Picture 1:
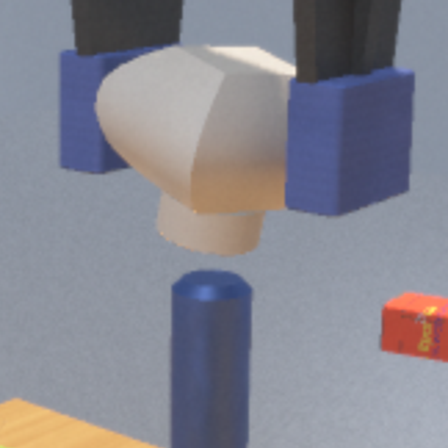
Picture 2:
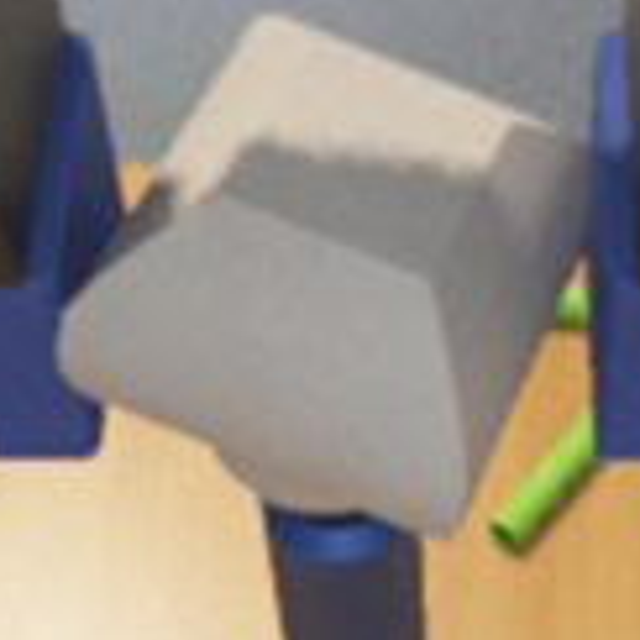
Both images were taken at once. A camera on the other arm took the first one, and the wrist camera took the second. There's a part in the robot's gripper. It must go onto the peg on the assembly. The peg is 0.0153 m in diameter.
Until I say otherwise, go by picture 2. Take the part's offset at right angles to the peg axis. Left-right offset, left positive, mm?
2 mm
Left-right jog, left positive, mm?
-2 mm
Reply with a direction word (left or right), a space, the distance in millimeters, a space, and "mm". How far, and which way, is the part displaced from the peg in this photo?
left 2 mm
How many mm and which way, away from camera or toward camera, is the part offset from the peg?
1 mm away from the camera.
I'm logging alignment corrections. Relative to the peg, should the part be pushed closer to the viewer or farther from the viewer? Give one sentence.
It should be pushed closer to the viewer.
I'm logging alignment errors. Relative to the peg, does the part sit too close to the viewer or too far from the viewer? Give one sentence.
It sits too far from the viewer.
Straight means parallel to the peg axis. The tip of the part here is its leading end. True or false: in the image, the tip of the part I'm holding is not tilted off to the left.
False
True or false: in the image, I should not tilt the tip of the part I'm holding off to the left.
True
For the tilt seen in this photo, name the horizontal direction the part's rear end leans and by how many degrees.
Right, 11°
